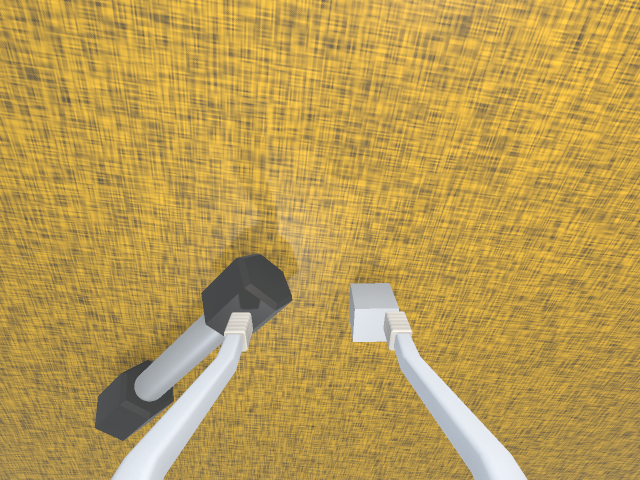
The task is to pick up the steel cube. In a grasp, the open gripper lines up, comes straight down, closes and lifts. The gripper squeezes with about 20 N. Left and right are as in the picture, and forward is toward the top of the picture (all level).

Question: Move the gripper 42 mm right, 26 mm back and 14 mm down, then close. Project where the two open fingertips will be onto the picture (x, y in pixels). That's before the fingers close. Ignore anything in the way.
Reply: (325, 337) and (440, 336)

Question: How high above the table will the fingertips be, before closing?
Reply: 38 mm

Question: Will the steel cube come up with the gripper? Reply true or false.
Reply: false

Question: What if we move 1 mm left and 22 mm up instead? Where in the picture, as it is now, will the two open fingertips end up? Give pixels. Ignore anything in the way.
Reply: (242, 352) and (392, 351)
